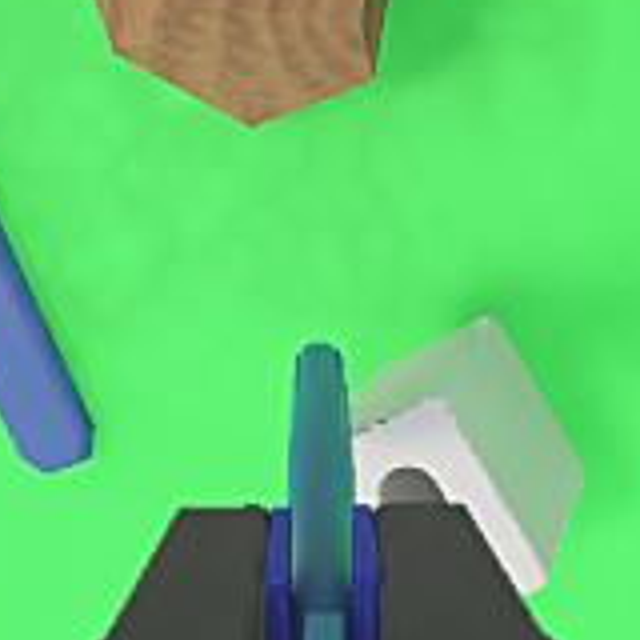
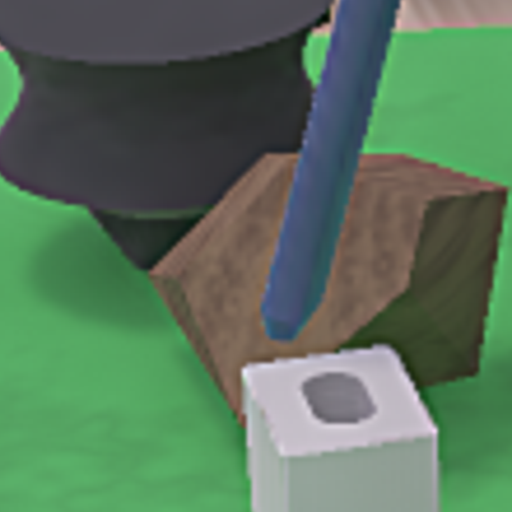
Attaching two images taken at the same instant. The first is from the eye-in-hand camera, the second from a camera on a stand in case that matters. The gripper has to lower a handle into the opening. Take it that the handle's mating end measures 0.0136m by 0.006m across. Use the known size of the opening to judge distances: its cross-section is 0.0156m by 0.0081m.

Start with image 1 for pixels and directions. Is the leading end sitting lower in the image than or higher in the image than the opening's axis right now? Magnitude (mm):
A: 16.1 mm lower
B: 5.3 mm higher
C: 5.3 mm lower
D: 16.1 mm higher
D

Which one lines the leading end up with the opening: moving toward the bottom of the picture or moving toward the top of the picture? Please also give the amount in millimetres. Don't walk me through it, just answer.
down, 16.1 mm
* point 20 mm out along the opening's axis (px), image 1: (386, 589)
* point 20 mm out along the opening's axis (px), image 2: (328, 255)
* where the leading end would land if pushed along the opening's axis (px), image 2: (285, 337)
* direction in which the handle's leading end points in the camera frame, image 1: [-0.01, -0.01, 1.00]
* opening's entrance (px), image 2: (338, 398)

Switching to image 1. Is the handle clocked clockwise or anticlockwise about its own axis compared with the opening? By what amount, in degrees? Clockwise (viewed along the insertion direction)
clockwise, 30 deg

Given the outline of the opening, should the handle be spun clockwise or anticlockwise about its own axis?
anticlockwise

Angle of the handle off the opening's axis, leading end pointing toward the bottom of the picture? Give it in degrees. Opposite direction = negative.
7

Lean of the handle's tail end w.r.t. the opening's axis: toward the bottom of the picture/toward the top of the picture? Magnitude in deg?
up, 7 deg
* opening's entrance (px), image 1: (425, 523)
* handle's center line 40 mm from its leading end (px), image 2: (357, 52)
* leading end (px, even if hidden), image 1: (319, 391)
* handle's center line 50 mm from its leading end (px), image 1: (321, 498)
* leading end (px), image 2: (285, 330)
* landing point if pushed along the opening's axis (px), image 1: (321, 389)
